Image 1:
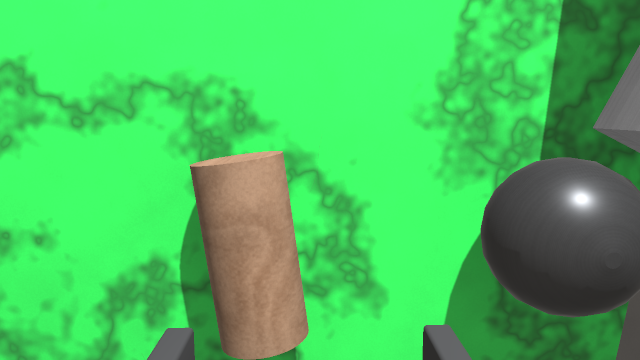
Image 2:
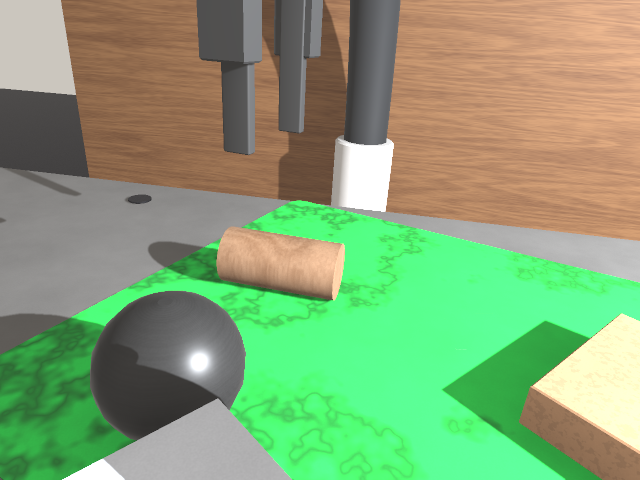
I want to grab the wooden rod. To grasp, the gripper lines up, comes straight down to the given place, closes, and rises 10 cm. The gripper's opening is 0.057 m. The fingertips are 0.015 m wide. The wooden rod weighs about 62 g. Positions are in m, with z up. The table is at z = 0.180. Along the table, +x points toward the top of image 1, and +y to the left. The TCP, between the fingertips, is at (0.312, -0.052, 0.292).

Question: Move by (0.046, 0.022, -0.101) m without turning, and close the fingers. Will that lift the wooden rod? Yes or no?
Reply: No

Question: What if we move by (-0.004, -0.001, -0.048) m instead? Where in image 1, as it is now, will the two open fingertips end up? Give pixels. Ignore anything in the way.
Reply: (231, 296) and (392, 294)

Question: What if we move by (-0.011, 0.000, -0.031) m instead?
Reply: (220, 338) and (397, 336)

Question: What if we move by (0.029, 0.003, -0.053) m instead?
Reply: (219, 202) and (380, 201)

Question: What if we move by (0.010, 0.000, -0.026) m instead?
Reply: (214, 278) and (402, 277)

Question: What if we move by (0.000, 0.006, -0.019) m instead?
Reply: (188, 321) and (384, 318)

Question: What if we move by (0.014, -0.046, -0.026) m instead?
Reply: (368, 265) and (554, 263)
